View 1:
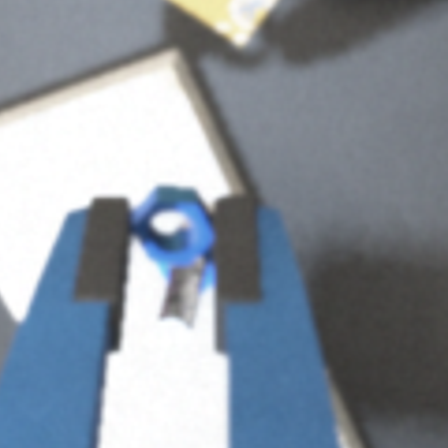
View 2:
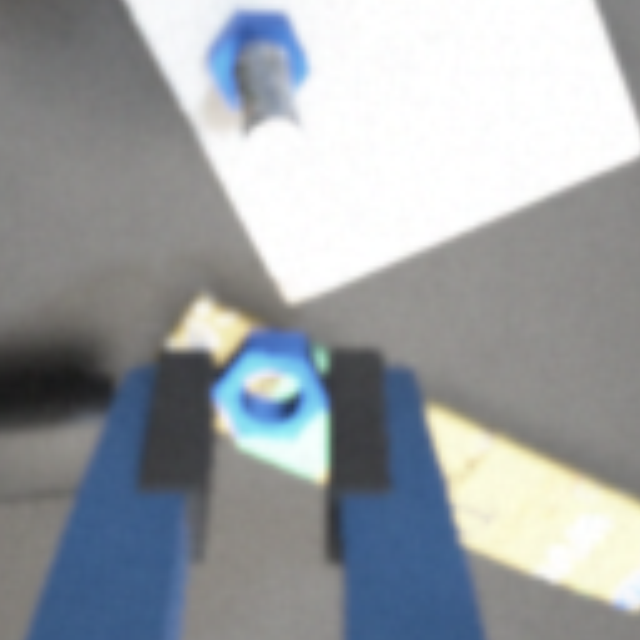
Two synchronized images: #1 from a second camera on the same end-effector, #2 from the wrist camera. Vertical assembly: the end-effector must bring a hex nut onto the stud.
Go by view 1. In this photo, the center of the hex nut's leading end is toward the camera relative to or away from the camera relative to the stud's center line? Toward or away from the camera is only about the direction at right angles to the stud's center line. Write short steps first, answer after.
View 1: leading end at [173, 212], stud at [171, 336]
View 2: leading end at [272, 370], stud at [276, 149]
Let g be the gap along the axis, d the offset away from view 1's camera, and s the offset to the right in view 1
s ≈ -4.2 mm
In view 1 it looks -16.1 mm out along the axis: 0.61 g + 0.79 d + 0.02 s = -16.1
In view 2 it looks 21.4 mm out along the axis: 0.46 g - 0.82 d - 0.33 s = 21.4
Solving: g = 3.1 mm, d = -22.7 mm
So: toward
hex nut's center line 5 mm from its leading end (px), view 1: [172, 233]
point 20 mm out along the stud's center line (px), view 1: [150, 424]
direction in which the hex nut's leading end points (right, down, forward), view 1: [0.02, -0.50, 0.87]
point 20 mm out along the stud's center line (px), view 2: [298, 260]
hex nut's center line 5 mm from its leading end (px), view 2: [271, 398]
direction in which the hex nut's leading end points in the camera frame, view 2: [0.02, -0.50, 0.87]
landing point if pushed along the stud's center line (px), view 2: [270, 353]
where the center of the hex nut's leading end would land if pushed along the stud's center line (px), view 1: [176, 201]
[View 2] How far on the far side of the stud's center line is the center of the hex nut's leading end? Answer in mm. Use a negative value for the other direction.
22.7
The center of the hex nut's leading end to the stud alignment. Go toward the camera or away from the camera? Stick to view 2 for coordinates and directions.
toward
